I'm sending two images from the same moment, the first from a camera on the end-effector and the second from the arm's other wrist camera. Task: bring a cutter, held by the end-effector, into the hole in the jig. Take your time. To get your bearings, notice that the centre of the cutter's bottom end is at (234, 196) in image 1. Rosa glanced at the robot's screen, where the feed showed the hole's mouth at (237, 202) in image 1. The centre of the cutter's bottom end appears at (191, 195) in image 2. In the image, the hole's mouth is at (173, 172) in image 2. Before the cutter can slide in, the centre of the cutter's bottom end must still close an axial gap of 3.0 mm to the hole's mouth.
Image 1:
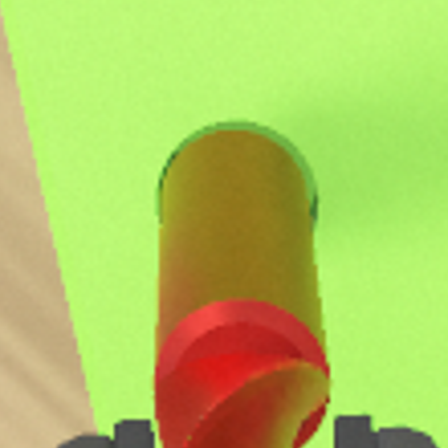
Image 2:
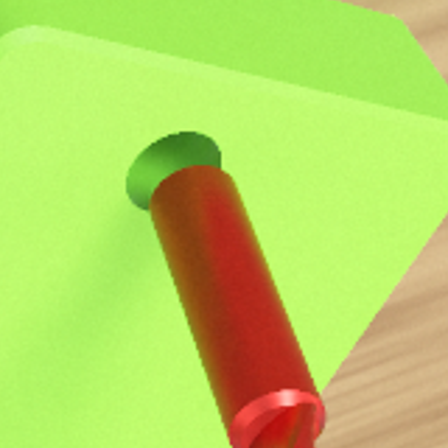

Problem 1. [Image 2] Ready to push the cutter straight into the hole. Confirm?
No. Swing the cutter's tail end 7 deg to the right and 6 deg away from the viewer, pivoting on its leading end. Shift the cutter 0.7 mm toward the viewer. Then guide it straight in.
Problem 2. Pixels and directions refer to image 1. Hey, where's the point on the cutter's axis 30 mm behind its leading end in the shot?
(241, 381)
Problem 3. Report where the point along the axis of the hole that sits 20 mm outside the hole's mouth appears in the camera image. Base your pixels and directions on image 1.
(219, 260)
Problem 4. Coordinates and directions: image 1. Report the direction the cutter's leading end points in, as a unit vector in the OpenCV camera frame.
[0.05, -0.10, 0.99]
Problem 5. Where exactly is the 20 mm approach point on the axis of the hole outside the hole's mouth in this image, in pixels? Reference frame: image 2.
(258, 318)
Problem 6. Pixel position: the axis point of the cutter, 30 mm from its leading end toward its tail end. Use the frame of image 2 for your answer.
(276, 422)
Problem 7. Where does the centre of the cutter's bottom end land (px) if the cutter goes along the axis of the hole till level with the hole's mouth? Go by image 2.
(179, 175)
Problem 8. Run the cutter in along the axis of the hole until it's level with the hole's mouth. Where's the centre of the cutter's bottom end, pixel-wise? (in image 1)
(236, 189)
